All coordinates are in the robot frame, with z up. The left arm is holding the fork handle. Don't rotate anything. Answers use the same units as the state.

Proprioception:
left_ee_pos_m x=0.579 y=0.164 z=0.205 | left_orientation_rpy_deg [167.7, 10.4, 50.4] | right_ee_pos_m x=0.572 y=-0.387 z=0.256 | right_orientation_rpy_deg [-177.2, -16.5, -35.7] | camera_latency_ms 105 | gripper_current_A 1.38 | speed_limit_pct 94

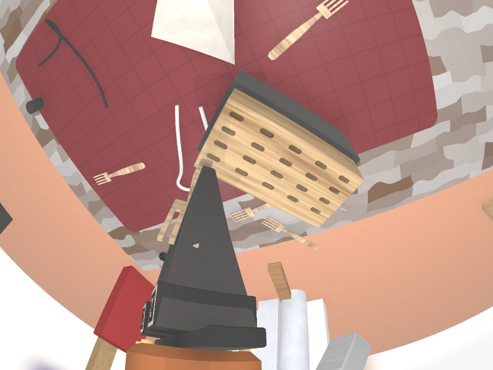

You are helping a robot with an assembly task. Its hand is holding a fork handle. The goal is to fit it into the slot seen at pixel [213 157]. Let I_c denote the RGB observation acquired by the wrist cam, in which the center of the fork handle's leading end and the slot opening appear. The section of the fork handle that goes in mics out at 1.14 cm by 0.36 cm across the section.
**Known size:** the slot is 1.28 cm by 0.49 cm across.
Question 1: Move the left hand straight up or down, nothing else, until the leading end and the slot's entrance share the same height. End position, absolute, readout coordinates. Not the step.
x=0.579 y=0.164 z=0.202
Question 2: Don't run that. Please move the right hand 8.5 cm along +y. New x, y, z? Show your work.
Now at x=0.572 y=-0.387 z=0.256
Move by x=0.000 y=0.085 z=0.000
x: 0.572 + 0.000 = 0.572
y: -0.387 + 0.085 = -0.302
z: 0.256 + 0.000 = 0.256
=> x=0.572 y=-0.302 z=0.256
